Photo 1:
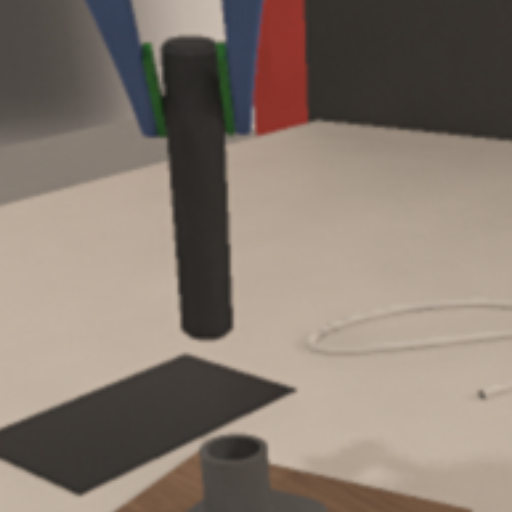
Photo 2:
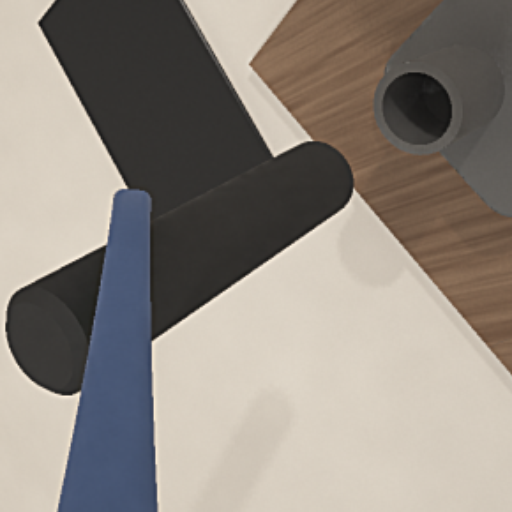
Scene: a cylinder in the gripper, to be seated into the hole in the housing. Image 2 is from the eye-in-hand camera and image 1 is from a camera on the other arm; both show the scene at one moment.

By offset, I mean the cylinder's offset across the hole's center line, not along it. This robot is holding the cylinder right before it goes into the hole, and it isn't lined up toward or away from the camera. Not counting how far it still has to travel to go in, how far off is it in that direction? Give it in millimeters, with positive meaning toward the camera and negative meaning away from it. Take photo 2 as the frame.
-2.5 mm

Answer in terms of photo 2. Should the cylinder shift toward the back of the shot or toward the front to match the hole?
Toward the front

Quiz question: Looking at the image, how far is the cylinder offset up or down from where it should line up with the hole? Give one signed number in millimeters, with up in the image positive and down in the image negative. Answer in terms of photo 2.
-4.1 mm

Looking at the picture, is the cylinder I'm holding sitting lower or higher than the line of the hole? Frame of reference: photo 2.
lower

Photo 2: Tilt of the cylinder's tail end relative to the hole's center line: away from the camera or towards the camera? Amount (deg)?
6 deg towards
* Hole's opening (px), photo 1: [233, 448]
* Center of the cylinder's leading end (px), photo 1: [207, 331]
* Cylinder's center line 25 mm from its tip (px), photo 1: [202, 246]
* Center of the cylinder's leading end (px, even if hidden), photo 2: [320, 176]
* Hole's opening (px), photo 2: [416, 109]
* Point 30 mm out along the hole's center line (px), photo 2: [342, 142]
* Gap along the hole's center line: 37.5 mm
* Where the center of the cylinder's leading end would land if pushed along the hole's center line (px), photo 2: [415, 130]
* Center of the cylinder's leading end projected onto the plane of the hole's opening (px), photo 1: [217, 450]

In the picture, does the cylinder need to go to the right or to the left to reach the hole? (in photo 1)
It needs to go to the right.
